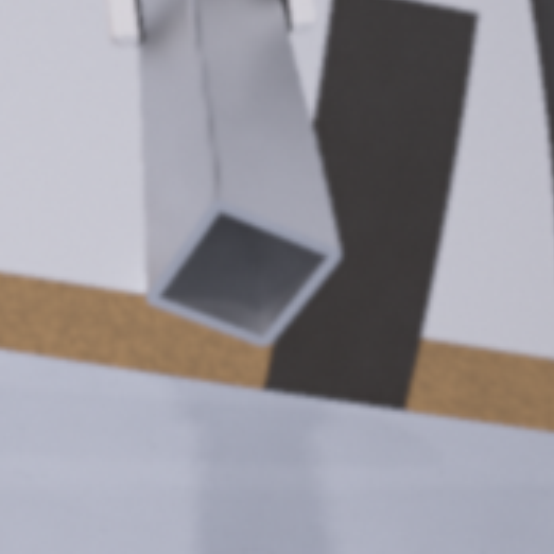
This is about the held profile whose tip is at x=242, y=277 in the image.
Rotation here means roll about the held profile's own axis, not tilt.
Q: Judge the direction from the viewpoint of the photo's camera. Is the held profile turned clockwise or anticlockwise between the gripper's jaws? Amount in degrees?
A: 26 degrees clockwise

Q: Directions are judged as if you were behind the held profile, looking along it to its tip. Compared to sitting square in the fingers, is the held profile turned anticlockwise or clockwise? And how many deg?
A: 26 degrees anticlockwise

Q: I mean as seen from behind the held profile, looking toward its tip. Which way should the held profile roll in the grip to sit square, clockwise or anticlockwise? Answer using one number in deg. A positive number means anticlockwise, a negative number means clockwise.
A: -26

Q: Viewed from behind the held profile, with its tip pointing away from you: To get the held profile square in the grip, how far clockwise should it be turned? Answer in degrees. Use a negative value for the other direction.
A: 26
